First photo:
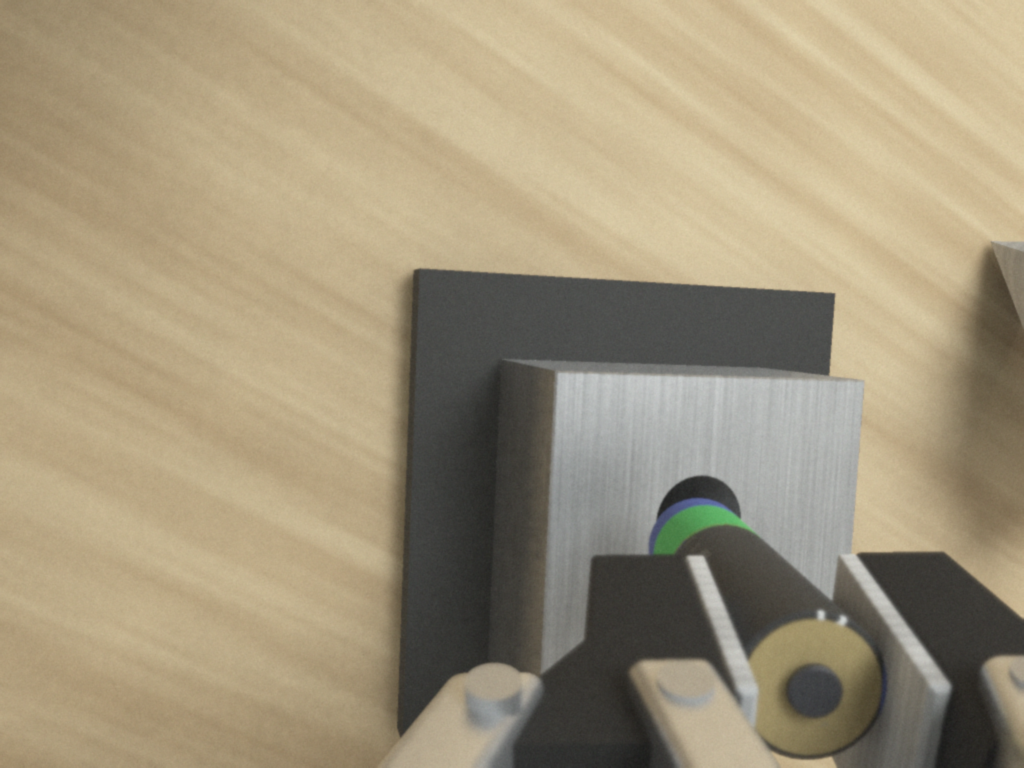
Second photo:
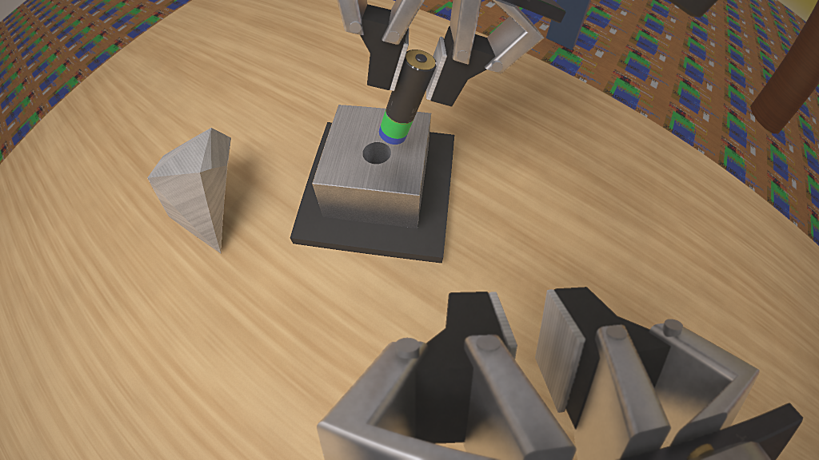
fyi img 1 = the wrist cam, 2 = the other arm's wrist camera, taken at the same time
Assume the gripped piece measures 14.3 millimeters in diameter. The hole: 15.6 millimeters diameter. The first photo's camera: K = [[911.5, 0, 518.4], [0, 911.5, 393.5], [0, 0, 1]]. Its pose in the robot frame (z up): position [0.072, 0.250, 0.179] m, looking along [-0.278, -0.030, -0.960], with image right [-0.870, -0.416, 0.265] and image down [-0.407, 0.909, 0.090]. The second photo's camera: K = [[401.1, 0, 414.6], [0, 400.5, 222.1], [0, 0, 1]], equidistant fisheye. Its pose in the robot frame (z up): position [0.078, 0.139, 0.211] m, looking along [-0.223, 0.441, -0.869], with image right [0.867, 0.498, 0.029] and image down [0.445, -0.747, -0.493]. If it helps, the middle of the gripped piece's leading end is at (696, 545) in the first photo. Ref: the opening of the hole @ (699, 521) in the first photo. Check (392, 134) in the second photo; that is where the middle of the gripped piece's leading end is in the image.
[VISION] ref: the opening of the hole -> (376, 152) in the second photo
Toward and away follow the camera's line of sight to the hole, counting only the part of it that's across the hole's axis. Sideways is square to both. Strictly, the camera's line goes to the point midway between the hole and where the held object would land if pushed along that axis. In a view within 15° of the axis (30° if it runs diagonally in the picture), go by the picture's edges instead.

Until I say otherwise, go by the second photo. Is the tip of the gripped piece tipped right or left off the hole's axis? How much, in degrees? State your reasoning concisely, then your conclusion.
Tip at (392, 134)
50 mm back along its center line: (420, 59)
If it were straight, that would be at (390, 54)
The difference has a component of 29.6 px right
At about 2.41 px/mm, that's 29.6 / 2.41 = 12.3 mm
Its back end leans asin(12.3 / 50) = 14° that way, so its tip points left
Answer: left, 14°
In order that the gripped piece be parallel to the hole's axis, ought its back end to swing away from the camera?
yes
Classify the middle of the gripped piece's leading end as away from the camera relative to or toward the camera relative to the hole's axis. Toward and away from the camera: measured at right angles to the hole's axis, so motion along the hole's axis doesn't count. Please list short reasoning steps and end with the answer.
The second photo: tip at (392, 134), hole at (376, 152)
The first photo: tip at (696, 545), hole at (699, 521)
Let g be the gap along the axis, d the offset away from the second photo's camera, and s the offset to the right in the second photo
s ≈ 8.7 mm
In the second photo it looks 9.0 mm out along the axis: 0.64 g + 0.77 d - 0.02 s = 9.0
In the first photo it looks 3.4 mm across the axis (down is positive): 0.81 d + 0.59 s = 3.4
Solving: g = 16.9 mm, d = -2.1 mm
Answer: toward
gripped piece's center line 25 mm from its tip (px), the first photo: (741, 600)
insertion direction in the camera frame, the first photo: [-0.27, -0.09, 0.96]
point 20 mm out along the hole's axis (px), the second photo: (375, 127)
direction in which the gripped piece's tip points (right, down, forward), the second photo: [-0.28, 0.46, 0.84]
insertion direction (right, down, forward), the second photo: [-0.03, 0.49, 0.87]
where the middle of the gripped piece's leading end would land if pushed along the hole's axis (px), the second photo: (392, 155)
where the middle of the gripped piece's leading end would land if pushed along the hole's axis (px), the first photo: (649, 519)
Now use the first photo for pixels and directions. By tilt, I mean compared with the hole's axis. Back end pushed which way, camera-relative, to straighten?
Away from the camera.
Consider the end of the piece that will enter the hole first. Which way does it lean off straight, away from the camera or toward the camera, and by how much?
Away from the camera, 13°
